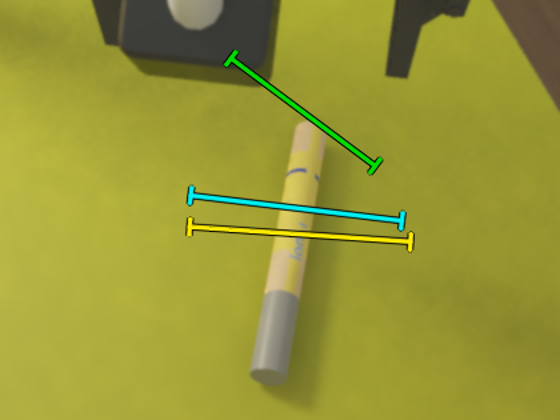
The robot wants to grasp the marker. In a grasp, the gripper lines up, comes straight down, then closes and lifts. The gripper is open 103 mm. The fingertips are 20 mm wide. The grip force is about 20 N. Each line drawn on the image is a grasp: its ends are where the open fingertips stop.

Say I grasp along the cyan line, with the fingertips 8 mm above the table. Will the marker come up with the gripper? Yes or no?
Yes
